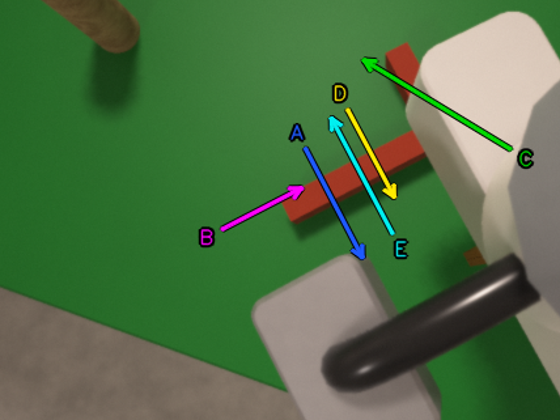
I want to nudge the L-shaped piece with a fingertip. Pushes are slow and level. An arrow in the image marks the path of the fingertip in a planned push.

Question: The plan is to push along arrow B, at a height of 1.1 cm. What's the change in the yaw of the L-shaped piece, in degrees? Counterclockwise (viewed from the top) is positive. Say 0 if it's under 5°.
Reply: 0
